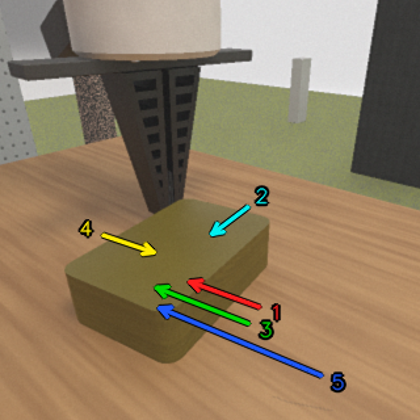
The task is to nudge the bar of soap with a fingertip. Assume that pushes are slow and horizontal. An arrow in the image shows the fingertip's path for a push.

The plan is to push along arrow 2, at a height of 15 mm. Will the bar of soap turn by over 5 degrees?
No.
